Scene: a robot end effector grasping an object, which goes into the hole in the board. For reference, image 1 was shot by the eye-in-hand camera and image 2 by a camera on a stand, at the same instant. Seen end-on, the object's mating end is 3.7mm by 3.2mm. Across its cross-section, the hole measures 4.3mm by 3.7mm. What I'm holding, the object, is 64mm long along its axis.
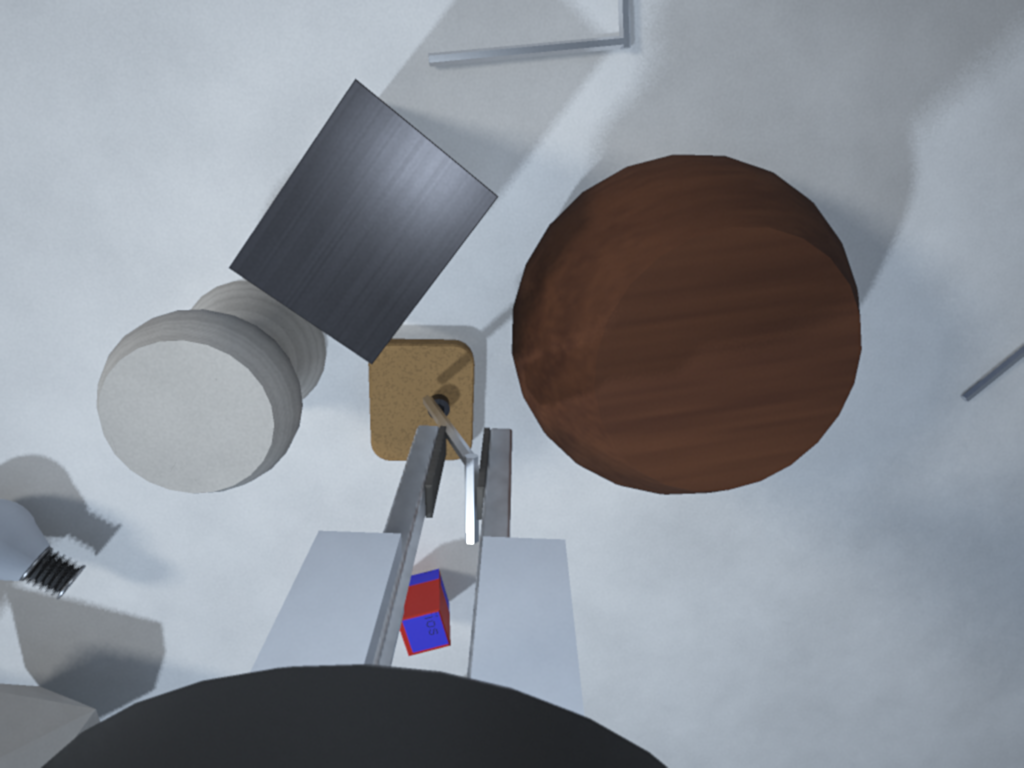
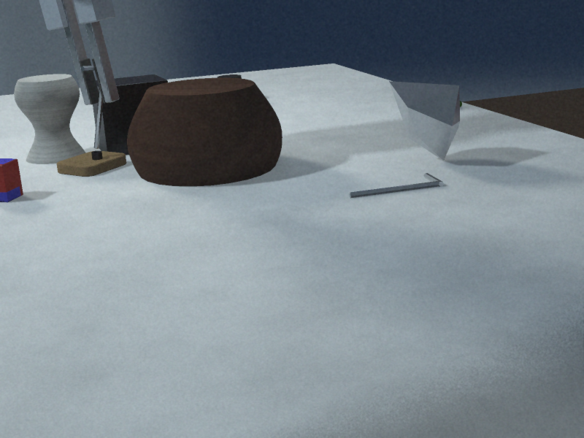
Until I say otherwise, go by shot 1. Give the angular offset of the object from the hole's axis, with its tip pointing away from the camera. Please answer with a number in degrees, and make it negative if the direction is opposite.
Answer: +5.7
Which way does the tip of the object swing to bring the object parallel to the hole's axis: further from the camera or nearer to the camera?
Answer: Nearer
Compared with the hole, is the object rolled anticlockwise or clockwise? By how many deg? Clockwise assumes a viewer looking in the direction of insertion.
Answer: Anticlockwise, 0.8 deg
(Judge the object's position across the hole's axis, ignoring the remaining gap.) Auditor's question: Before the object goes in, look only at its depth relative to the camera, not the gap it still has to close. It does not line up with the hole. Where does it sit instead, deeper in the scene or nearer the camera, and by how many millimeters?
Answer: Nearer the camera, 4 mm
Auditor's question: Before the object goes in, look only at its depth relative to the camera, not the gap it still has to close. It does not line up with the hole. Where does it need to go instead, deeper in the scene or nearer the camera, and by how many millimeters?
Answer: Deeper in the scene, 4 mm
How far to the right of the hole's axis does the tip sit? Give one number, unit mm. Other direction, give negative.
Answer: -4
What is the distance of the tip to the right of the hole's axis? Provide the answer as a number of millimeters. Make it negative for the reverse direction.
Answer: -4
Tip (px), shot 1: (427, 400)
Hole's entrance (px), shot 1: (438, 409)
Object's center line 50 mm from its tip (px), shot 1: (460, 447)
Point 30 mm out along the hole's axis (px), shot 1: (439, 445)
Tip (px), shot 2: (96, 148)
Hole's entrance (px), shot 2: (96, 151)
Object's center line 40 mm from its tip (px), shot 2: (100, 96)
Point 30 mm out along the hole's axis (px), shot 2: (91, 112)
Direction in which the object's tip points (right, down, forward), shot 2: [-0.16, 0.93, 0.32]
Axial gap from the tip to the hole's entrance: 1 mm
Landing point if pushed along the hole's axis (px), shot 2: (96, 150)
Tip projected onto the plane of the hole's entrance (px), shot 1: (427, 398)
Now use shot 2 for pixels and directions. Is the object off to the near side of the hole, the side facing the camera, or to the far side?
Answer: far
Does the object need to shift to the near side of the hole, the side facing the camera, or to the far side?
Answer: near
